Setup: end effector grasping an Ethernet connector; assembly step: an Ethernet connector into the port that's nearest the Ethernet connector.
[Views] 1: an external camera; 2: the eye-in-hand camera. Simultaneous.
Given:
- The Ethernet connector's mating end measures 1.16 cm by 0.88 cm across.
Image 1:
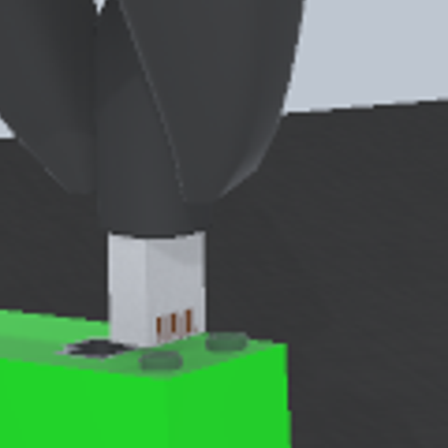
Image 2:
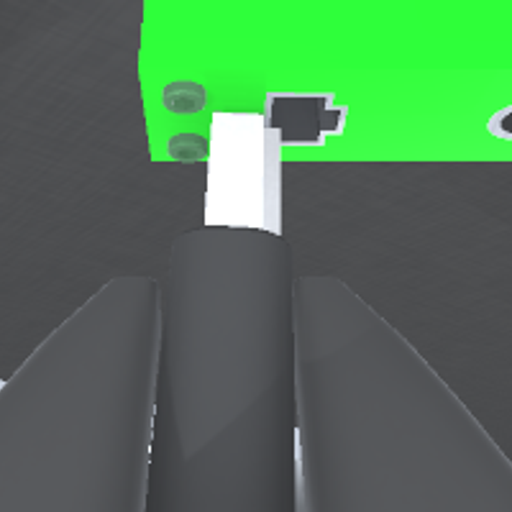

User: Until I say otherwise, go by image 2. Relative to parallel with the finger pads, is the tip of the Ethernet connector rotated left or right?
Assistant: Right
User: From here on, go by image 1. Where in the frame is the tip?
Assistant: [157, 337]
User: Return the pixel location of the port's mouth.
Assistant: [112, 346]
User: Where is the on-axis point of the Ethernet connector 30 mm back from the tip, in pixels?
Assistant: [154, 116]
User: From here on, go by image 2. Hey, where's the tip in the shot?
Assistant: [238, 134]
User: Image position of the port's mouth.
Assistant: [296, 120]
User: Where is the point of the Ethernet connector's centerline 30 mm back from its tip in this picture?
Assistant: [225, 393]
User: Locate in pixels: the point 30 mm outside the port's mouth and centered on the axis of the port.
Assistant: [315, 373]
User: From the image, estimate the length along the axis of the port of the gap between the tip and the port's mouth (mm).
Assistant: 1.9 mm
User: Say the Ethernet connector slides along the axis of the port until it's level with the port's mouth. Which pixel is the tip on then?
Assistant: [237, 121]
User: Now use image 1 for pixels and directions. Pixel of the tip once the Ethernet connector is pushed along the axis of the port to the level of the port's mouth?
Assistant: [158, 351]
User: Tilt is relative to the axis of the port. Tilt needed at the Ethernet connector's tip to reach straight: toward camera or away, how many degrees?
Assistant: Toward, 2°
